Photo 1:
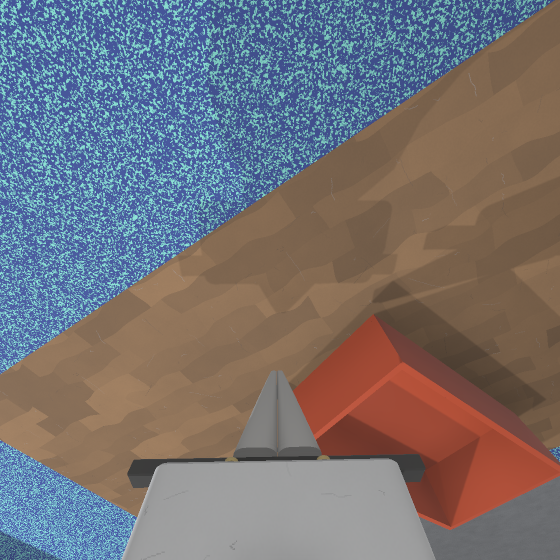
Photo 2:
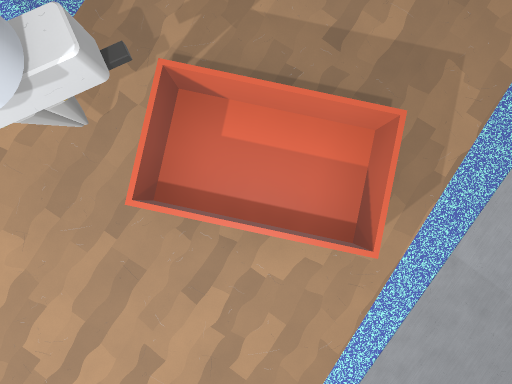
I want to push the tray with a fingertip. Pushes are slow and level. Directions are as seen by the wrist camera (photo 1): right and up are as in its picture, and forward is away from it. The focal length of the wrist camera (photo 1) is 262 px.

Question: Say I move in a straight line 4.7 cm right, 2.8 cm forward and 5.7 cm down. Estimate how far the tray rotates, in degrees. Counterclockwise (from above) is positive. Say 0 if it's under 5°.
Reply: 10

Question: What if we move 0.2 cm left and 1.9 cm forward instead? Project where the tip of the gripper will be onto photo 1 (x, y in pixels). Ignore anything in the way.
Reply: [274, 365]

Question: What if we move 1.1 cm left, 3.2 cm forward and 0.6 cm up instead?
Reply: [260, 350]
